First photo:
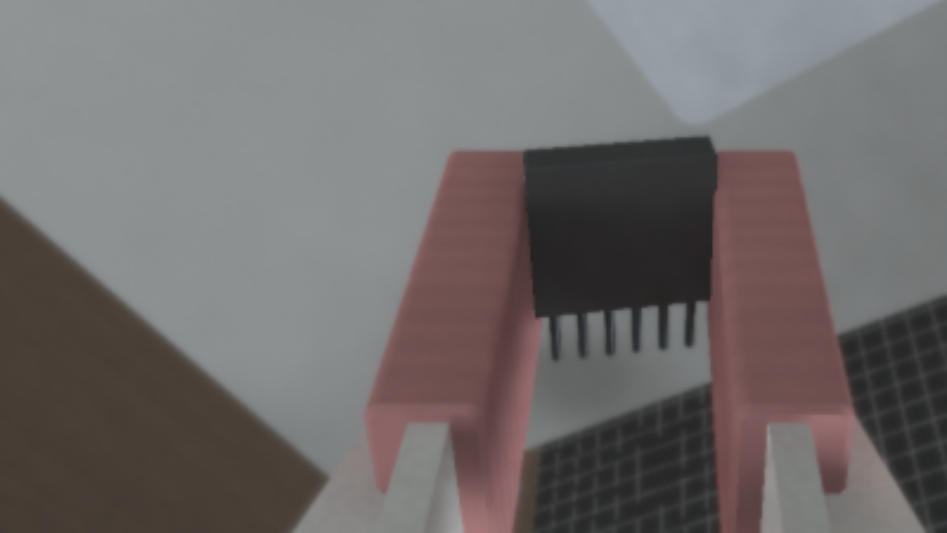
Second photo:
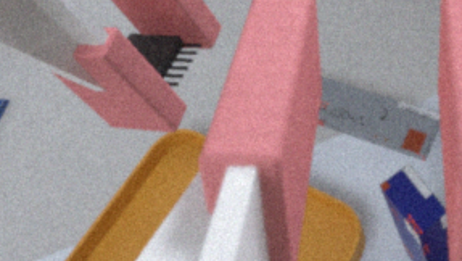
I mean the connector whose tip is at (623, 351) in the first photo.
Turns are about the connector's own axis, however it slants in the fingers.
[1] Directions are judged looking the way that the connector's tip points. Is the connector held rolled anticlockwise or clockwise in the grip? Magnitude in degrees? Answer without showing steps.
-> 9° anticlockwise
